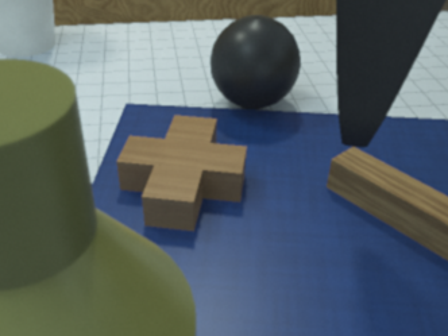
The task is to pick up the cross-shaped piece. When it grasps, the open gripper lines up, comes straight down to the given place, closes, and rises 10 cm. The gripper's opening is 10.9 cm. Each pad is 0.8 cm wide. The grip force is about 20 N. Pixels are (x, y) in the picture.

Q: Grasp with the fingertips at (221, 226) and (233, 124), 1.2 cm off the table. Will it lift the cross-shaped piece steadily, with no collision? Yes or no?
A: Yes
